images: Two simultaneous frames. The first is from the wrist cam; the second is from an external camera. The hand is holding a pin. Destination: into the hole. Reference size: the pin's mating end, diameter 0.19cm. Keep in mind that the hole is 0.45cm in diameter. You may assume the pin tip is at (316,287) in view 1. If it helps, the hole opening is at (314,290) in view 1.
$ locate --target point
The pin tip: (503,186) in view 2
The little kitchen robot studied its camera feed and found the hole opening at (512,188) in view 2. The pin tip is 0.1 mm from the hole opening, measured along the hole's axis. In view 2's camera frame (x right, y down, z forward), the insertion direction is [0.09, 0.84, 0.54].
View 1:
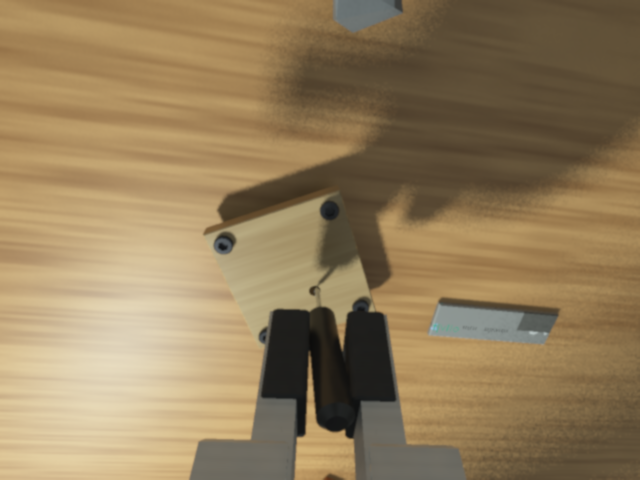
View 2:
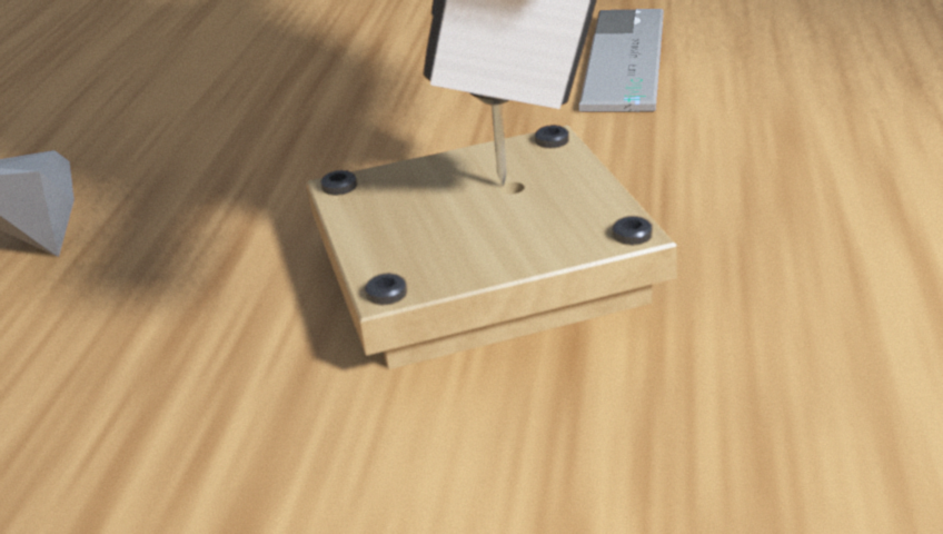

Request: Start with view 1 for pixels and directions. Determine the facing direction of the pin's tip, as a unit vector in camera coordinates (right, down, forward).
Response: [-0.09, -0.41, 0.91]
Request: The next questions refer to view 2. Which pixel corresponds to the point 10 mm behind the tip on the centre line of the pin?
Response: (499,136)
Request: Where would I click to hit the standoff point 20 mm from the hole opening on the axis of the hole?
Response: (504,86)
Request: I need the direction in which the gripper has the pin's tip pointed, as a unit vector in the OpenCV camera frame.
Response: [0.09, 0.84, 0.54]
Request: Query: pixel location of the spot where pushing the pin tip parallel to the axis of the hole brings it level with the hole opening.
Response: (503,187)
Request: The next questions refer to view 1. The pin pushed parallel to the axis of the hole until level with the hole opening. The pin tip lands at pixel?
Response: (316,286)
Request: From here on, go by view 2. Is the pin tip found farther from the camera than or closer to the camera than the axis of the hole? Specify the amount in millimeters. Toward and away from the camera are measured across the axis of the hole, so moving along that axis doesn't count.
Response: 0.7 mm farther
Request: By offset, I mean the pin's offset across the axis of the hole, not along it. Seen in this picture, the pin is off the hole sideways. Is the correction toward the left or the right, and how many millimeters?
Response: Toward the right, 1.7 mm
